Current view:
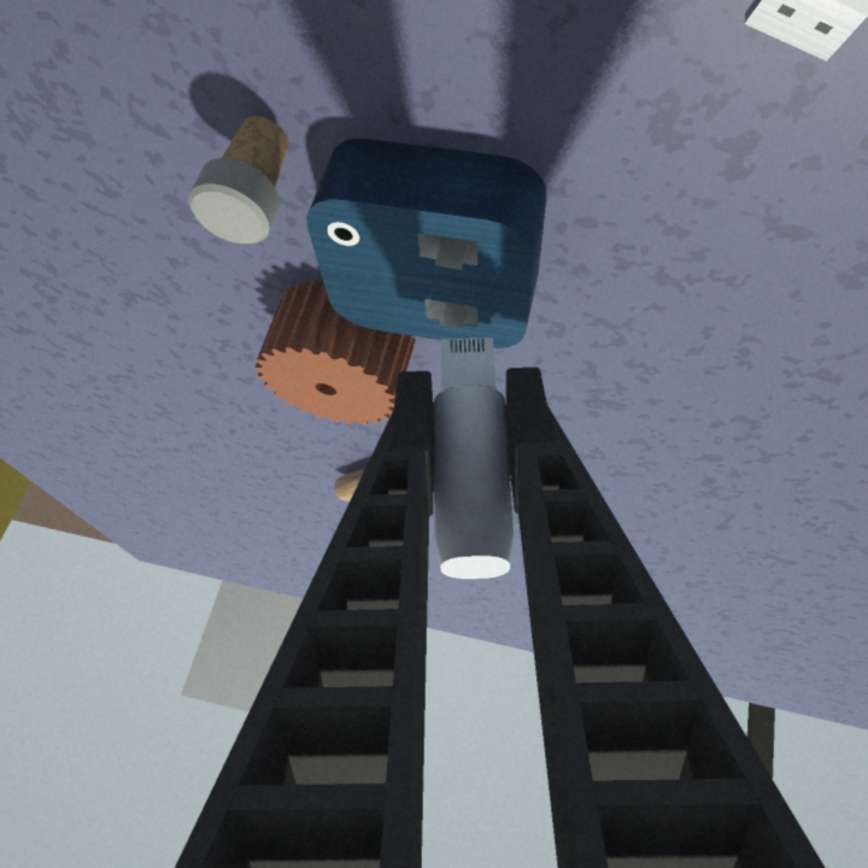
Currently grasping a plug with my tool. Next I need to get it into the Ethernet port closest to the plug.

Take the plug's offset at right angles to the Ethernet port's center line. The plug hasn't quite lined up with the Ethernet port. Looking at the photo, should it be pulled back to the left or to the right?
It should be pulled back to the left.
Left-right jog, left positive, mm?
5 mm
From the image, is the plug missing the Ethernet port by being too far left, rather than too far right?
No
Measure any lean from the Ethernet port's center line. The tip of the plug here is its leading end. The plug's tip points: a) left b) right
a
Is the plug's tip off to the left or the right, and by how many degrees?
The left, 13°
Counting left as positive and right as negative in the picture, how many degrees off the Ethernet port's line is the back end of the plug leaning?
-13°
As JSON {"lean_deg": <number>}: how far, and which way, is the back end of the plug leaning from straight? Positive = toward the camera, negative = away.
{"lean_deg": 6}
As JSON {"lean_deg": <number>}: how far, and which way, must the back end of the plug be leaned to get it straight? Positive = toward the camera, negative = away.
{"lean_deg": -6}
